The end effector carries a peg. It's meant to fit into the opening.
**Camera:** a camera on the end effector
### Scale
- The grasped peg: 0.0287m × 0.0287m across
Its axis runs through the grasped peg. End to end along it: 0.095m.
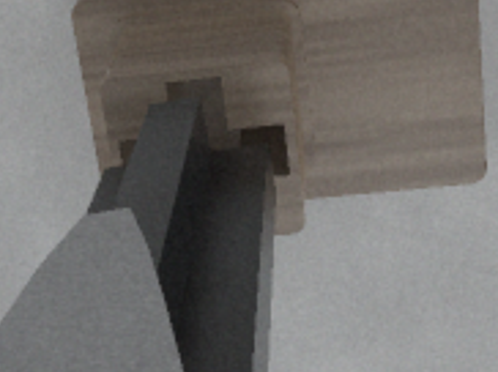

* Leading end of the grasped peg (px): [190, 179]
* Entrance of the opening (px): [204, 158]
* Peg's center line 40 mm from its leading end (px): [170, 268]
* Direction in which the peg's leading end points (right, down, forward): [0.09, -0.37, 0.93]
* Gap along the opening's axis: 8.9 mm
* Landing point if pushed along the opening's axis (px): [194, 159]
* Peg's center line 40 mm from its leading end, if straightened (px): [169, 288]
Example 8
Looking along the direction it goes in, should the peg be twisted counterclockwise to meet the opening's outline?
No.
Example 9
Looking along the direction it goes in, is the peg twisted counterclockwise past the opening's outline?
Yes.
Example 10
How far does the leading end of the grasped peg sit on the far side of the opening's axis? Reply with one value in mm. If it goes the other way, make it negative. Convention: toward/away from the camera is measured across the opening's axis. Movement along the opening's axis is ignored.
0.6
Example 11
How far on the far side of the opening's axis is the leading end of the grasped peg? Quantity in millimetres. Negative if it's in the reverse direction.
0.6
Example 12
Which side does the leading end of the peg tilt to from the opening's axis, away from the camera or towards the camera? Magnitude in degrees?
Away, 4.6°
